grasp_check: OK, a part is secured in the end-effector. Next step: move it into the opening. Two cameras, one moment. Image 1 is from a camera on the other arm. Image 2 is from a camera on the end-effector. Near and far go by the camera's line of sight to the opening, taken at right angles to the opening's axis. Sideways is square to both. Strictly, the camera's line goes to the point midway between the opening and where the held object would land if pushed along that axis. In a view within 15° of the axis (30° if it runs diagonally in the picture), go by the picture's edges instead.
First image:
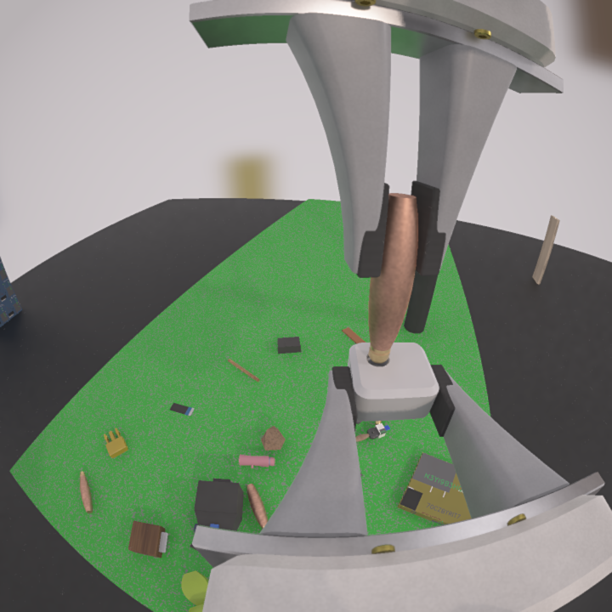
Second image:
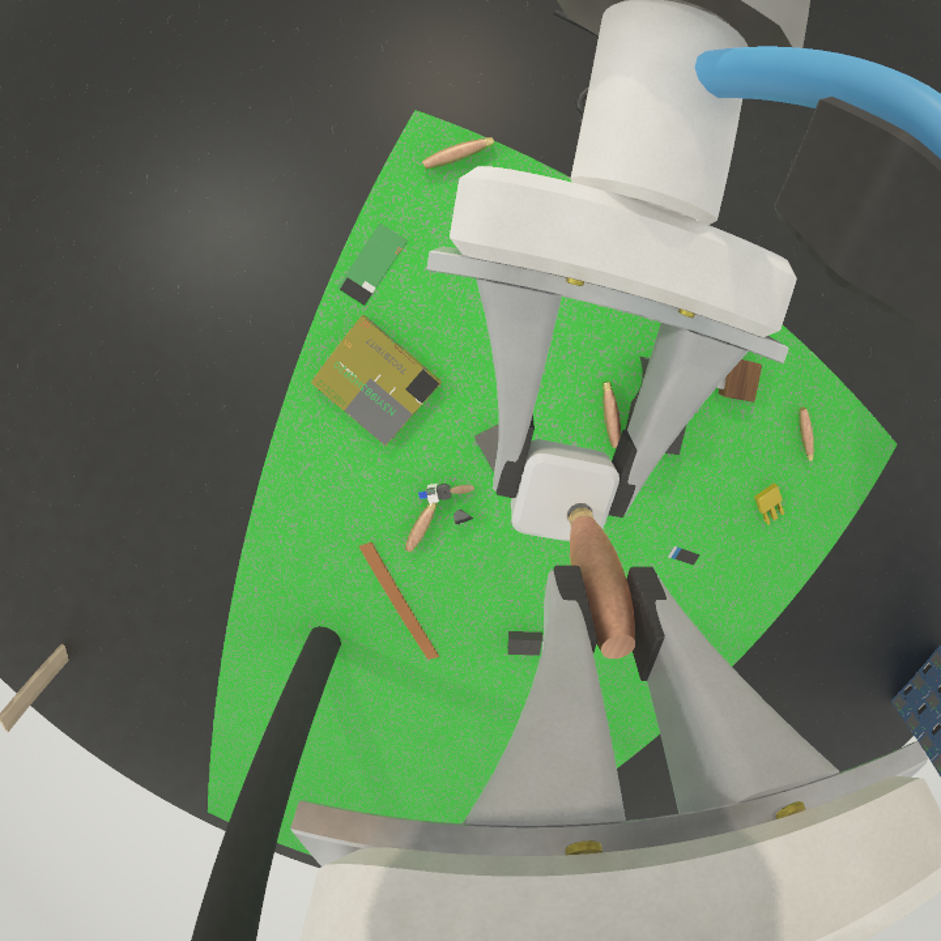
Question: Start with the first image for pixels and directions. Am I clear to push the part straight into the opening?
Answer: Yes. It's lined up and straight, so push it straight in.
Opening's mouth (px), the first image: [378, 358]
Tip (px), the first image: [378, 357]
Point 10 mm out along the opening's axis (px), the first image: [381, 339]
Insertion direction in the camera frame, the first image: [0.00, 0.85, 0.52]
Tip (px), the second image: [580, 515]
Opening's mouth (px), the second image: [580, 514]
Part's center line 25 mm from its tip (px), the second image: [592, 556]
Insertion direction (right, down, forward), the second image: [0.06, -0.41, 0.91]
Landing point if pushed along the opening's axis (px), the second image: [580, 514]
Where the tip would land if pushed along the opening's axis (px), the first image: [378, 358]
